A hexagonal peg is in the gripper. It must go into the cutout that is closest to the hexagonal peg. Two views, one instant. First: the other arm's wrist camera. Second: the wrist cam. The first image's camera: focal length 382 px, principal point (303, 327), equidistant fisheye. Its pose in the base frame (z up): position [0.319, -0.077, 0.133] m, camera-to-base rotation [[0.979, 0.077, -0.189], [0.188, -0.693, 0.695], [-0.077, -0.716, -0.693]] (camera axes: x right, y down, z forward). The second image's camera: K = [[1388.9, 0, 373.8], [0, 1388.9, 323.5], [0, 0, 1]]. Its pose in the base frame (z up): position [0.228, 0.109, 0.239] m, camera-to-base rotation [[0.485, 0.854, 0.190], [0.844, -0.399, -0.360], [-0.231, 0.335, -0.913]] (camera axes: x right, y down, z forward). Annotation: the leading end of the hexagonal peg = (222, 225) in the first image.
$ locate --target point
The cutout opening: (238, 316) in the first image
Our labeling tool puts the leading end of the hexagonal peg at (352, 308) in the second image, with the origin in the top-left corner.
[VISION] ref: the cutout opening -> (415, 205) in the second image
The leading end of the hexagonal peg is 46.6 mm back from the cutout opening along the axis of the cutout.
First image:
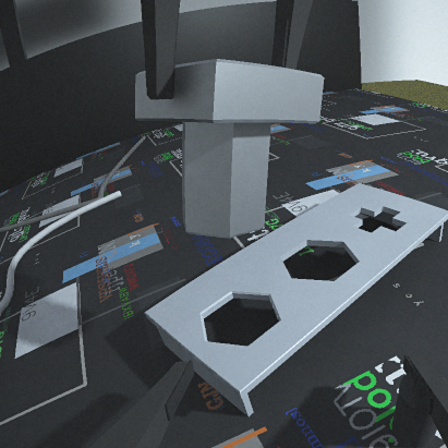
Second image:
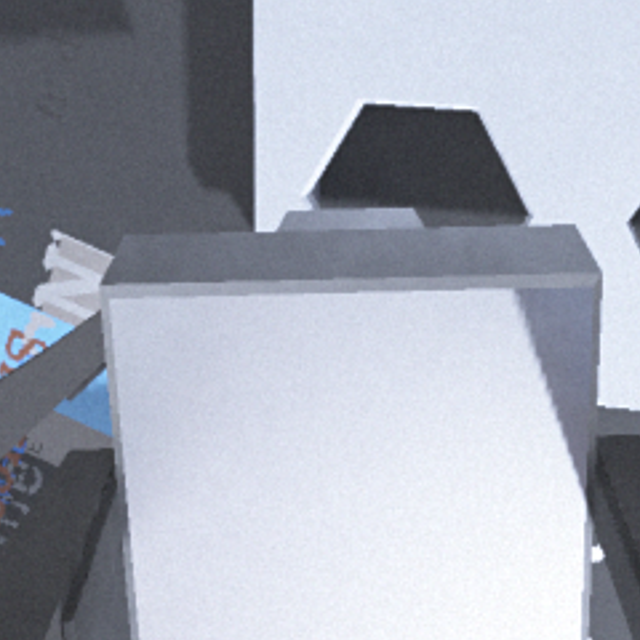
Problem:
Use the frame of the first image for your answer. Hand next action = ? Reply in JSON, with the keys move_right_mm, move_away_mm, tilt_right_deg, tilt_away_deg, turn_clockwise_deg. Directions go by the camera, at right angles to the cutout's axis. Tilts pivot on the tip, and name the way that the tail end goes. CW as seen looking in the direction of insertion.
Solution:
{"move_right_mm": -2.0, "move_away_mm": 1.0, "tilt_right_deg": -12, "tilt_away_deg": -8, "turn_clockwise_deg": 2}
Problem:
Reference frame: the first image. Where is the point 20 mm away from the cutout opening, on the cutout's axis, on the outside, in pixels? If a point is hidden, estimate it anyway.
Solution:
(230, 280)
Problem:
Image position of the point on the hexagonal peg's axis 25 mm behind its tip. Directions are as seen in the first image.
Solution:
(223, 159)
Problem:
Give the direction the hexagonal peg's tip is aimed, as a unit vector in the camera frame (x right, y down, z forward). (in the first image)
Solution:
[-0.09, 0.84, 0.54]
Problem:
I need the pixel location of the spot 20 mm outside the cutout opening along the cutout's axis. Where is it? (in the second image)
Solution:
(388, 239)
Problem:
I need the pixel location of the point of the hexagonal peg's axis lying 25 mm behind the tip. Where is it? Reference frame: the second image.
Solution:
(354, 379)
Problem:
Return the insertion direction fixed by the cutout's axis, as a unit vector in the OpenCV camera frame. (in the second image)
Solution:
[0.23, -0.33, 0.91]
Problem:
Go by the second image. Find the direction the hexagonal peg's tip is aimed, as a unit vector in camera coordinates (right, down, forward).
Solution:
[-0.02, -0.35, 0.94]
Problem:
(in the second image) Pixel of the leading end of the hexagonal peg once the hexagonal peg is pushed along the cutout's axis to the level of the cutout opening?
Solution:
(421, 217)
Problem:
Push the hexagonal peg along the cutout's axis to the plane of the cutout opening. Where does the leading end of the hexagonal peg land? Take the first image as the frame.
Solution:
(243, 316)
